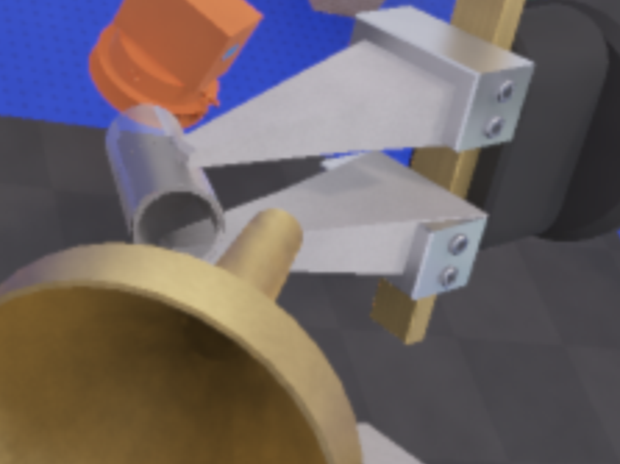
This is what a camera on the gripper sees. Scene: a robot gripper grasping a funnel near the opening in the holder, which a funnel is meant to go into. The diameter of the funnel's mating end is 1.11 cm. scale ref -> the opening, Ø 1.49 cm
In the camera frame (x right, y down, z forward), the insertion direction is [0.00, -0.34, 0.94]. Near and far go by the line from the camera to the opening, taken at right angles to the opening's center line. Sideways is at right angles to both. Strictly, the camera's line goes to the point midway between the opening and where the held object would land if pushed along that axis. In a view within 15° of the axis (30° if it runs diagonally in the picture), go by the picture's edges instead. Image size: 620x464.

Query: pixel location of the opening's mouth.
(178, 229)
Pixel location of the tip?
(275, 234)
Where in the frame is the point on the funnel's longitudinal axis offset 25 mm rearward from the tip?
(234, 298)
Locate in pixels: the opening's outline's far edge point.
(194, 262)
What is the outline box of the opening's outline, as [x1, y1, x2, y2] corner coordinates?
[137, 191, 218, 266]
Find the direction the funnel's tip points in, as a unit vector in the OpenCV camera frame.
[0.42, -0.34, 0.84]
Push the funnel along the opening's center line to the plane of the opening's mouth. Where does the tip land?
(243, 178)
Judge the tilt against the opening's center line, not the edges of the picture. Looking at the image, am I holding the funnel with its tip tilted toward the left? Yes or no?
No
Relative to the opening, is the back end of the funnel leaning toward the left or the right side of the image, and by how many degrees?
Toward the left side, 23 degrees
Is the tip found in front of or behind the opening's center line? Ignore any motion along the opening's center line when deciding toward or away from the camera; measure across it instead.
In front
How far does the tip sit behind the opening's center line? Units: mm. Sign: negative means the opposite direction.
-4
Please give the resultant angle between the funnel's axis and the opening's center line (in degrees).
25
